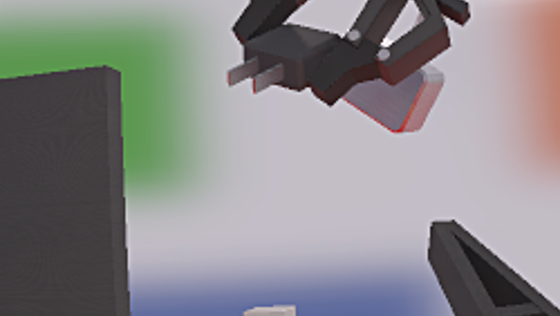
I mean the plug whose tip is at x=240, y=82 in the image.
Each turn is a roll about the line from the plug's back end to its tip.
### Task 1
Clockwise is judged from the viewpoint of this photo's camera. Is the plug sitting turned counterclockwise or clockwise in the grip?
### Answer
counterclockwise

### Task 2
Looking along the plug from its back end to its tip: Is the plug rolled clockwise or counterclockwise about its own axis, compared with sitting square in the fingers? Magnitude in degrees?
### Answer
clockwise, 18 degrees

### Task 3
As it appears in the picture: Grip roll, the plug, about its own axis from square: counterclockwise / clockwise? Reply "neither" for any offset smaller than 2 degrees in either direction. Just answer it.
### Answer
counterclockwise
